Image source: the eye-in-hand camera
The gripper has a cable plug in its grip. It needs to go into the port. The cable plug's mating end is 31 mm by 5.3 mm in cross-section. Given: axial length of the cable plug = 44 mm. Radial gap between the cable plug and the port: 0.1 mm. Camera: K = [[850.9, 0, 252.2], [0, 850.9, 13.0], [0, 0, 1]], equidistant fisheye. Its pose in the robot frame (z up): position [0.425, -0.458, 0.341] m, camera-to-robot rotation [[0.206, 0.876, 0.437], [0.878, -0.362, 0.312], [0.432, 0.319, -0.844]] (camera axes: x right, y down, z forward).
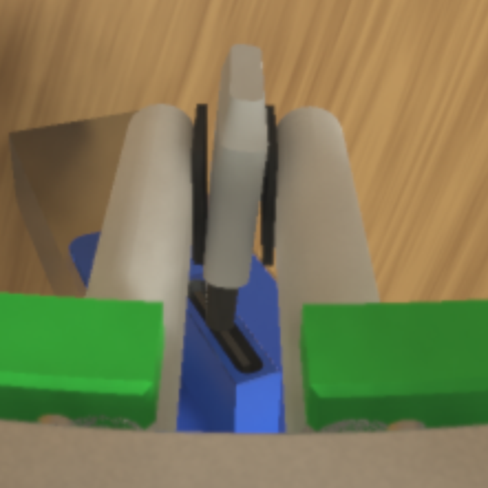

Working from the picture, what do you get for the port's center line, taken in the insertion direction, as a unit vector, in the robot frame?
[0.97, -0.25, 0.00]
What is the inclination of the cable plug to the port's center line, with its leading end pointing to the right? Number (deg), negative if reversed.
-5
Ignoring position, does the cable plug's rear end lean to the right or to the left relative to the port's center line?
right
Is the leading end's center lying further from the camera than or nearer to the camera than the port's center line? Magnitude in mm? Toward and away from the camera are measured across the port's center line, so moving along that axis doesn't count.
0.1 mm further
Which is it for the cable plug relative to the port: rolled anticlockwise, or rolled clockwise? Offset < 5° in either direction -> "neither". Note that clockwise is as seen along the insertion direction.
clockwise
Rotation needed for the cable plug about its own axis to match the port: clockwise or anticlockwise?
anticlockwise
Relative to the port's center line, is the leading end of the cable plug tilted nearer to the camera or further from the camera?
nearer
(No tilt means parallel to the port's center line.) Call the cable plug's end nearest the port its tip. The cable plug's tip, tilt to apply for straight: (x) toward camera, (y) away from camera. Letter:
y
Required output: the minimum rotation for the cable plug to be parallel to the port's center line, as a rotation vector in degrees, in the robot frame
[0, 0, 6]
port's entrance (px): (220, 323)
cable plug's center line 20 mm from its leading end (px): (231, 193)
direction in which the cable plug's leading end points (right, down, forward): [-0.12, 0.94, 0.31]
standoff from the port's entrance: 10.8 mm
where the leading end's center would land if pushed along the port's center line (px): (220, 323)
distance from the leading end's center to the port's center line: 0.1 mm
